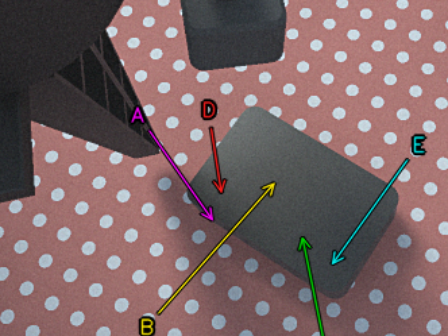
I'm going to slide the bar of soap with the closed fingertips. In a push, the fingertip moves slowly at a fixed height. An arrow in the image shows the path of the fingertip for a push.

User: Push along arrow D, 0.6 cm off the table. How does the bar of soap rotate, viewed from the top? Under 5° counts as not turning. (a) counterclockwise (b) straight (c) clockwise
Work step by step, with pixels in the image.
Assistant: The push goes from (211, 128) to (221, 191).
In the image, it goes mostly down.
The center of mass is at (294, 201).
The push's line passes left of the center of mass.
Pushing down, left of the center of mass, turns it counterclockwise.
Answer: a
